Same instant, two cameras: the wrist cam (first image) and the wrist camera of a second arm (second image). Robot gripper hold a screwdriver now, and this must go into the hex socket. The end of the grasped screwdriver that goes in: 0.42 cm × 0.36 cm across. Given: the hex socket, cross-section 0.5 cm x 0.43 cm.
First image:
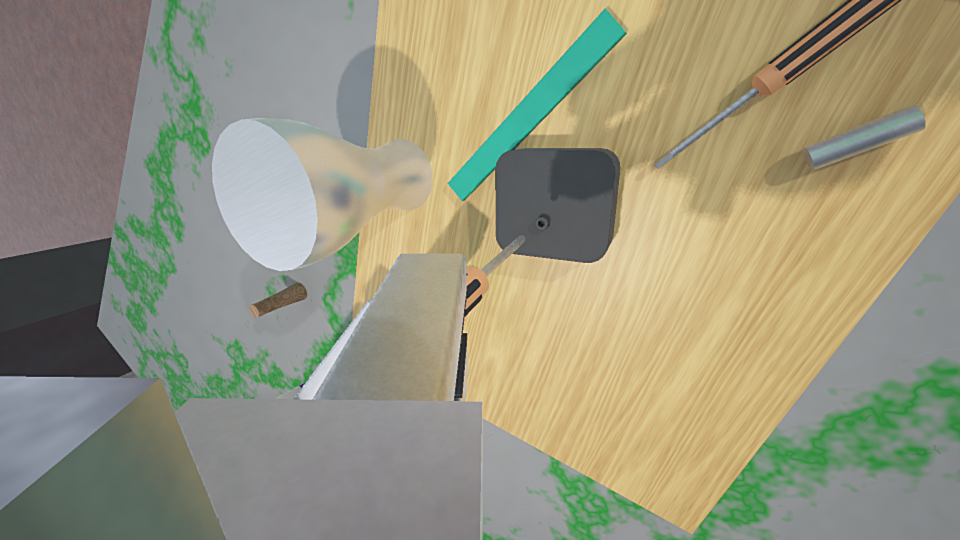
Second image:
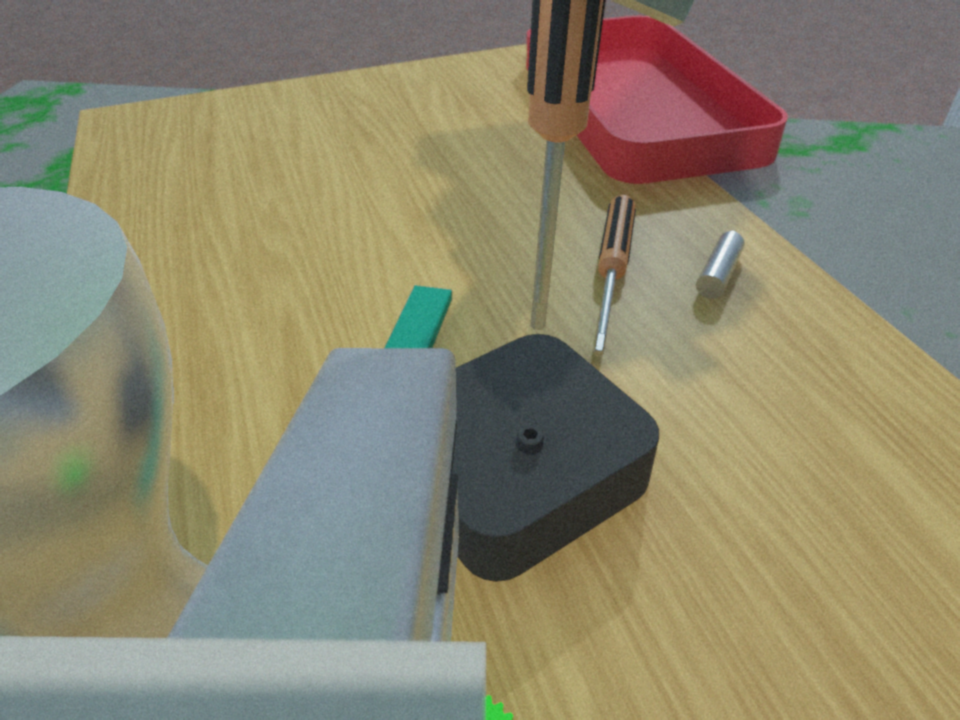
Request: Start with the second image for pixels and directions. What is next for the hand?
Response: Tilt the screwdriver's rear end 2.2 degrees left, pivoting on its tip. Roll it 2.1 degrees counterclockwise, as seen from its rear end. Shift the screwdriver 0.8 mm left and 2.3 mm toward the camera. Then push it straight in.
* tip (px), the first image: x=522, y=238
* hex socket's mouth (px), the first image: x=541, y=223
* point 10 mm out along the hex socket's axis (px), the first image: x=536, y=227
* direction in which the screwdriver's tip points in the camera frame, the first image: [0.42, -0.35, 0.84]
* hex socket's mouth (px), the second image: x=530, y=433
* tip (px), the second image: x=537, y=326
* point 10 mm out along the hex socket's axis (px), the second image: x=531, y=411
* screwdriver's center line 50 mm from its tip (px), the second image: x=553, y=159
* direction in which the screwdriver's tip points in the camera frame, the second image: [-0.01, 0.71, 0.70]
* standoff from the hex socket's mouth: 41.6 mm
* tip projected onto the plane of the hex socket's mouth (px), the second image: x=533, y=428
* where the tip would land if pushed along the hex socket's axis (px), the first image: x=544, y=222

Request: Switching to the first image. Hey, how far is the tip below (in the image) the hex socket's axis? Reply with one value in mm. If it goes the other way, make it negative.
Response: -1.3
